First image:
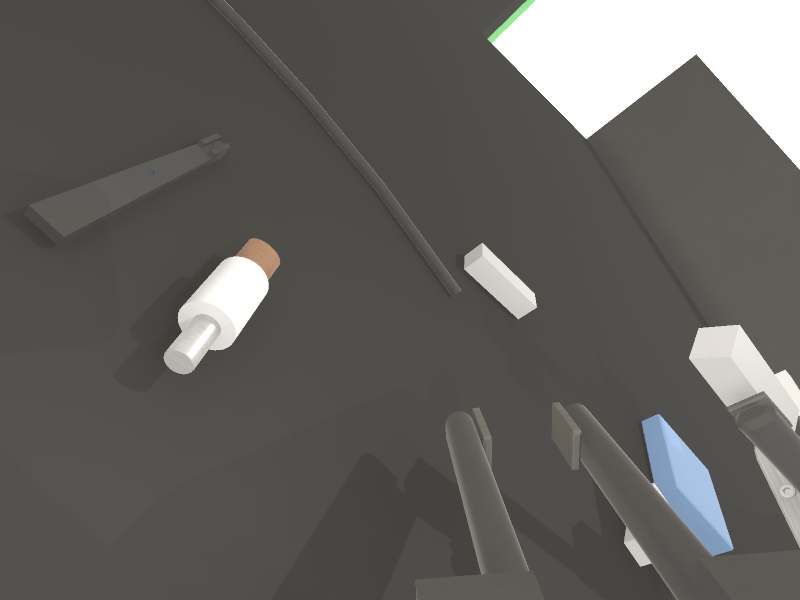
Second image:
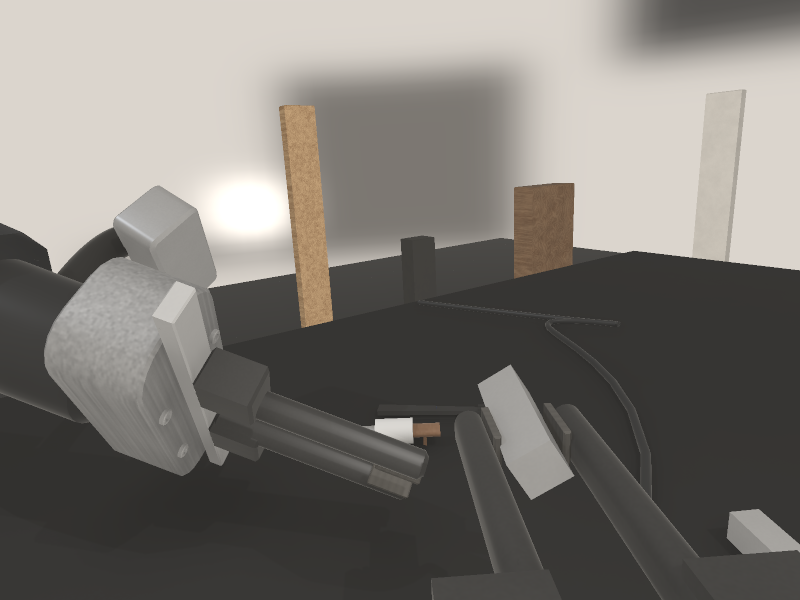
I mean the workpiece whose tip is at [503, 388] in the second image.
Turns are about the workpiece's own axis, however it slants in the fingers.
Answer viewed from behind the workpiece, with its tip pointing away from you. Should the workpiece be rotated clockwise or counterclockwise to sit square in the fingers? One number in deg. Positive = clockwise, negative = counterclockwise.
31

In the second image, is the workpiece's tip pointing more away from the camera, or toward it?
away

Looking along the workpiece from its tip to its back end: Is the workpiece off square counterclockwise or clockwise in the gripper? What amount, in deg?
clockwise, 31°

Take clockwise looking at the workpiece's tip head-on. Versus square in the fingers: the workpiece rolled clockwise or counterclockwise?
clockwise

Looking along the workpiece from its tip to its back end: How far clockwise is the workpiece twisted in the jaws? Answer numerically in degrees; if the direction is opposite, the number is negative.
31
